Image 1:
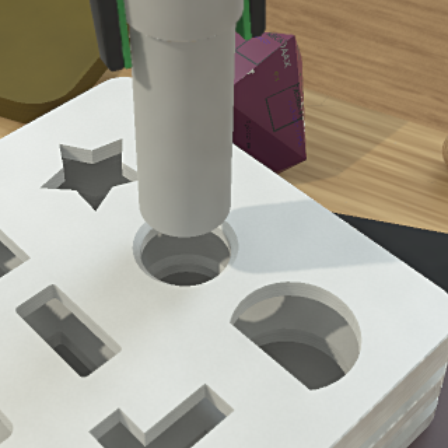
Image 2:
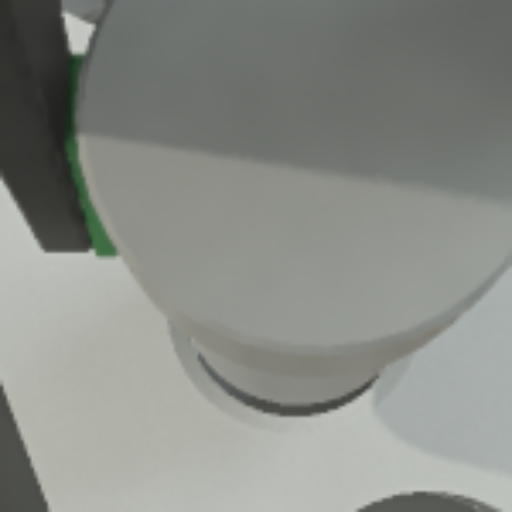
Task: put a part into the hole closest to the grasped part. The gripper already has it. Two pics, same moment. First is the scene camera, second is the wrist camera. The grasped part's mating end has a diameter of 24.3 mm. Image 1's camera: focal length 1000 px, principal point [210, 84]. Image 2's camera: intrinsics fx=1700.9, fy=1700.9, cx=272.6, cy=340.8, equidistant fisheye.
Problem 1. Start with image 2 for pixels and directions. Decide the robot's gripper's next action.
It's lined up and straight, so push it straight in.
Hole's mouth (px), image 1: [185, 245]
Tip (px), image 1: [185, 203]
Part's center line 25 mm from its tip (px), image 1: [184, 132]
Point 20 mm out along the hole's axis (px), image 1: [184, 194]
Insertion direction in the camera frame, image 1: [-0.01, 0.78, 0.63]
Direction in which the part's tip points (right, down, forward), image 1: [-0.01, 0.78, 0.63]
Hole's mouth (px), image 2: [295, 304]
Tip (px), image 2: [297, 287]
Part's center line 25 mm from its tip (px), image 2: [302, 252]
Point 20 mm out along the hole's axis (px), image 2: [298, 282]
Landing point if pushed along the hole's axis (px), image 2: [295, 305]
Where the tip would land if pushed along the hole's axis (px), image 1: [185, 245]
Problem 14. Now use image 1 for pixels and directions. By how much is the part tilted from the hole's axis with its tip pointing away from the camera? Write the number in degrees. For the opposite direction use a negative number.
0
